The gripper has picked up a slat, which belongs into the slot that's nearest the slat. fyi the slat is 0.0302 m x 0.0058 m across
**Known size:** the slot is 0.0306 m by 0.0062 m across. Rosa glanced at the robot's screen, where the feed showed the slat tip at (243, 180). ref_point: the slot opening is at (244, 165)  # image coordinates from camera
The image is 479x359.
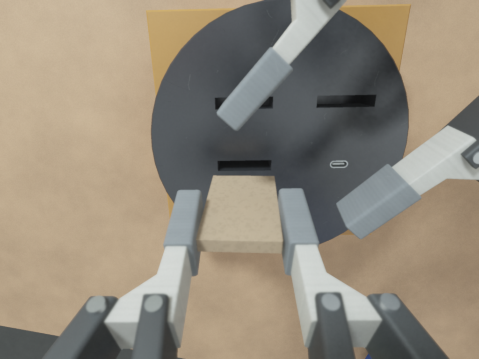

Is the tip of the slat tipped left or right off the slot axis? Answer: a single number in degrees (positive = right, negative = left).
3
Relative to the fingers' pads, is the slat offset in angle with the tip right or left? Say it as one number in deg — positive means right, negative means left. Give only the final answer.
3
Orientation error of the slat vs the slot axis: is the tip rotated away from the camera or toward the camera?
toward
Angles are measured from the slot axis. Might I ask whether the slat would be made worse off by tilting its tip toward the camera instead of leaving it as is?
Yes
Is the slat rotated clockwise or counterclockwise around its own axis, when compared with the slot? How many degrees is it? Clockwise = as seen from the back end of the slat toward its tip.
0 degrees
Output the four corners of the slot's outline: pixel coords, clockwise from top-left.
(217, 160), (271, 160), (271, 170), (217, 171)
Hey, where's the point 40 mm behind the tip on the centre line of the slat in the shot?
(239, 233)
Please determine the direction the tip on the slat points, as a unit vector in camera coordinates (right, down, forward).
[0.06, -0.48, 0.88]
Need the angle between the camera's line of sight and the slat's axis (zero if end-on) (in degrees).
29 degrees
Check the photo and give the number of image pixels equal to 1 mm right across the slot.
1.8
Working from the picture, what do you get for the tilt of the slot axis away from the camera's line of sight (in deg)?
18 degrees
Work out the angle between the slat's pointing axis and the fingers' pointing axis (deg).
9 degrees
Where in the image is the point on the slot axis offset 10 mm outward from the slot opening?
(244, 171)
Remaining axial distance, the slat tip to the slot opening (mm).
21.2 mm
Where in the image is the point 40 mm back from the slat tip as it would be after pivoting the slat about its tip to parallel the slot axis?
(245, 220)
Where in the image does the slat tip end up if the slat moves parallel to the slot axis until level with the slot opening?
(242, 167)
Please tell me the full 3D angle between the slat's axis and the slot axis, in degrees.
9 degrees
